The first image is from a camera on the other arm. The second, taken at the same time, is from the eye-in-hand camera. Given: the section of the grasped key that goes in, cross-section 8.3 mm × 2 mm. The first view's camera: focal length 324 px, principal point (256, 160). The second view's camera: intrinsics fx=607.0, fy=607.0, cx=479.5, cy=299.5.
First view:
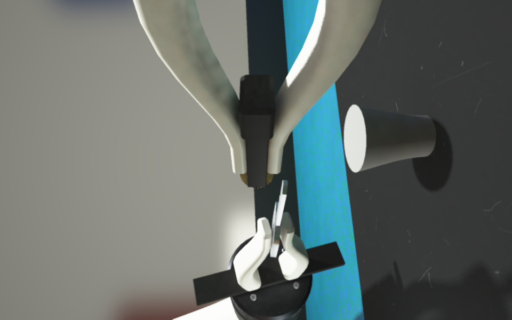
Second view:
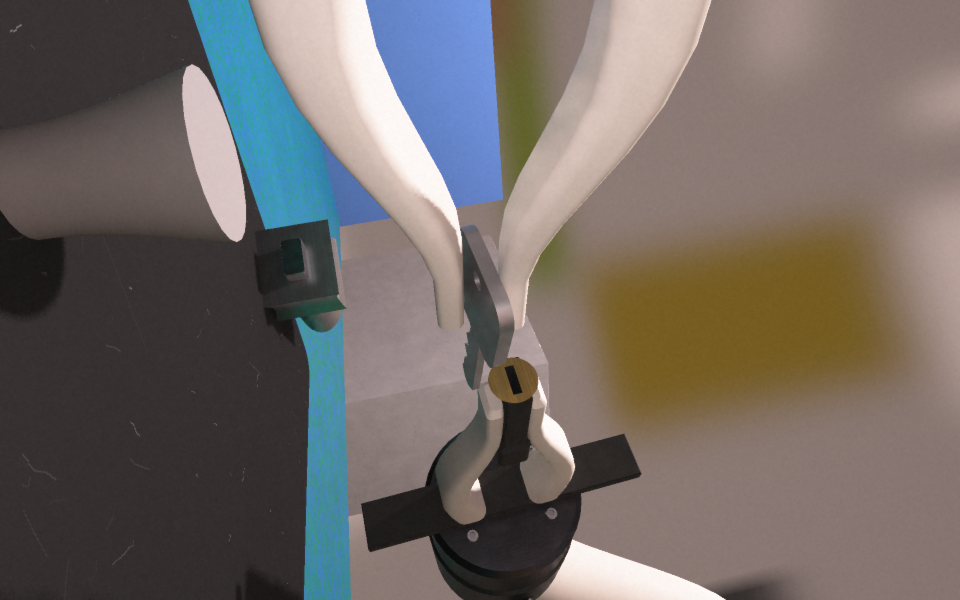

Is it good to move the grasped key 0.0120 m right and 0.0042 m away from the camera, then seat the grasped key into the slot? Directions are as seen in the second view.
Not yet. Tilt the grasped key's tail end 4.3 degrees left and 4.3 degrees away from the camera, pivoting on its tip. Roll it 5.2 degrees clockwise, as seen from its tail end. Then make that move, and push it straight in.
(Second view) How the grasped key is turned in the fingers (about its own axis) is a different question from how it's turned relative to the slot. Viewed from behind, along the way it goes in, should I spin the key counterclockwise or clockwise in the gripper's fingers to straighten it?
clockwise
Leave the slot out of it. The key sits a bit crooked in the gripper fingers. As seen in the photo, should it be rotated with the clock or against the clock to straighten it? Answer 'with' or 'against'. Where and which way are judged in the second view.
with
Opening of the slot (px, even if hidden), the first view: (256, 173)
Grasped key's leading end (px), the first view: (285, 183)
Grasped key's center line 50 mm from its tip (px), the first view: (274, 234)
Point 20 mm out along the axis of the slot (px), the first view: (256, 195)
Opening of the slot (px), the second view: (513, 379)
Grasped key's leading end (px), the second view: (470, 379)
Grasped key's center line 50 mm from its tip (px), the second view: (483, 283)
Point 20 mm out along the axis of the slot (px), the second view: (516, 344)
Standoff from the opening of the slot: 0.0075 m
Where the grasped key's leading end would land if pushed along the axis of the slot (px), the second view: (470, 391)
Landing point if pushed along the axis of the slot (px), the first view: (286, 174)
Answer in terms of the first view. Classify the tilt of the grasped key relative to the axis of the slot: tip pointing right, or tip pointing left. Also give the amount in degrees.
Right, 2.3 degrees
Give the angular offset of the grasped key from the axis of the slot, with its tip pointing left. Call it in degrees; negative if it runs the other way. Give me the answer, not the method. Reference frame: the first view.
-2.3
